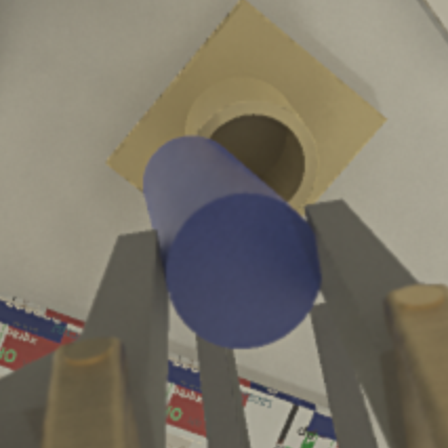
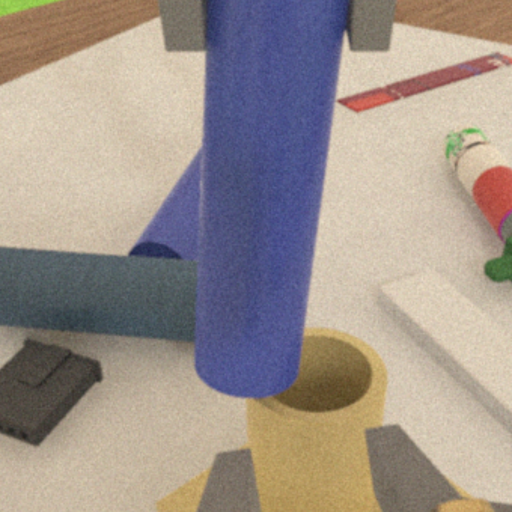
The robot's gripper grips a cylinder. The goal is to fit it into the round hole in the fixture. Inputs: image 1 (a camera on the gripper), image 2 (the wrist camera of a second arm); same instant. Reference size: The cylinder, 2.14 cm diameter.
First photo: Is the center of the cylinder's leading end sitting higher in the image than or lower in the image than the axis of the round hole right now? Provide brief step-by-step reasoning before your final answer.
Leading end at (191, 183), round hole at (253, 165)
Gap along the axis ≈ 3.1 mm
Pushed straight in, it lands at (190, 180)
Its miss has a component of 14.1 px toward the bottom of the picture
Scale that way ≈ 4.33 px/mm
Offset = 14.1 / 4.33 = 3.3 mm
Answer: Lower

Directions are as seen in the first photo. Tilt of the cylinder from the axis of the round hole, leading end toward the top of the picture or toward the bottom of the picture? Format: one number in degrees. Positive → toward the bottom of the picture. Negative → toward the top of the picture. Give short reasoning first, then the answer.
Leading end at (191, 183)
50 mm back along its center line: (220, 231)
If it were straight, that would be at (195, 262)
The difference has a component of 29.3 px toward the top of the picture
At about 5.86 px/mm, that's 29.3 / 5.86 = 5.0 mm
Its rear end leans asin(5.0 / 50) = 6° that way, so its leading end points toward the bottom of the picture
Answer: 6

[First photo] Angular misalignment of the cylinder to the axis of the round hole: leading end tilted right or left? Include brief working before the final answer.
Leading end at (191, 183)
50 mm back along its center line: (220, 231)
If it were straight, that would be at (195, 262)
The difference has a component of 24.7 px right
At about 6.09 px/mm, that's 24.7 / 6.09 = 4.1 mm
Its rear end leans asin(4.1 / 50) = 5° that way, so its leading end points left
Answer: Left

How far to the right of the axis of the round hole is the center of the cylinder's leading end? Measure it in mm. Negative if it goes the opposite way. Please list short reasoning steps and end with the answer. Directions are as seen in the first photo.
Leading end at (191, 183), round hole at (253, 165)
Gap along the axis ≈ 3.1 mm
Pushed straight in, it lands at (190, 180)
Its miss has a component of 62.2 px left
Scale that way ≈ 4.45 px/mm
Offset = 62.2 / 4.45 = 14.0 mm
Answer: -14.0
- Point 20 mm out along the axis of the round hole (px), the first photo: (261, 189)
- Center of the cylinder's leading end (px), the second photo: (246, 364)
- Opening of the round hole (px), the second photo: (316, 371)
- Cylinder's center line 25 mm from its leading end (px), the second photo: (256, 258)
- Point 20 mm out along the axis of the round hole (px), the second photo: (319, 295)
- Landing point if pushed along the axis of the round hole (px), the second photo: (247, 375)

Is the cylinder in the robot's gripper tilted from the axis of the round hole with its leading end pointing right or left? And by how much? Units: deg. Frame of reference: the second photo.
5 degrees left

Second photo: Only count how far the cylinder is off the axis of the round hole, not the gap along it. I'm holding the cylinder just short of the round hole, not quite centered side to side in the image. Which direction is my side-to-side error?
Leftward.

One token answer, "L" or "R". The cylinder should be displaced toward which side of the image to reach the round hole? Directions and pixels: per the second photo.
R
